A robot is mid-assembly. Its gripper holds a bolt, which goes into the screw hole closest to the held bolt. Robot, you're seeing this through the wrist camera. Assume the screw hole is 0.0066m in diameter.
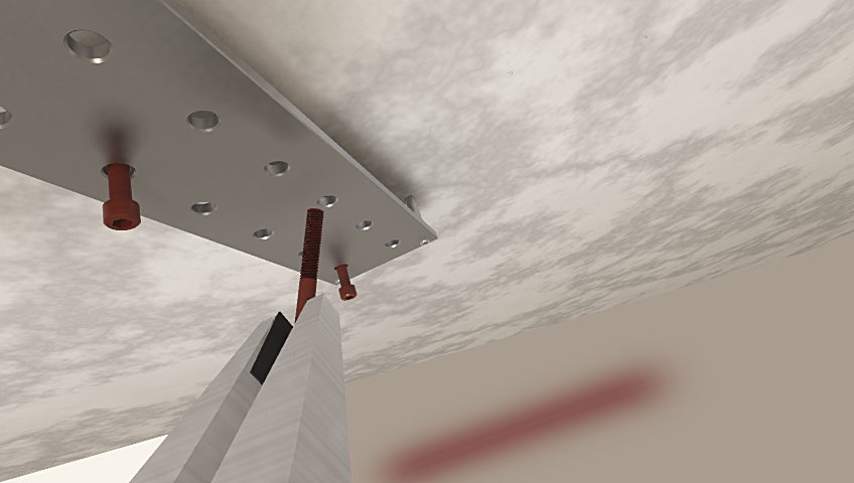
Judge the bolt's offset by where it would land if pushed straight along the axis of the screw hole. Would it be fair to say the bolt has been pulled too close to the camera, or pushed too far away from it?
pushed
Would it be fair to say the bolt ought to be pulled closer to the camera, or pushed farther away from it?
pulled
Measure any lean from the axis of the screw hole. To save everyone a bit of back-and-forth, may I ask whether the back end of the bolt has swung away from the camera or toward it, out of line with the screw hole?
Away
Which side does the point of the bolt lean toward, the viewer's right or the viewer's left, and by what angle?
The viewer's right, 18.6°
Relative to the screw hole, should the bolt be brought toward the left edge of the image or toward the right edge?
It should be brought toward the left edge.
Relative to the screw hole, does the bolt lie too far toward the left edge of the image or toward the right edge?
It lies too far toward the right edge.
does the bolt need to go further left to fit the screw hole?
yes
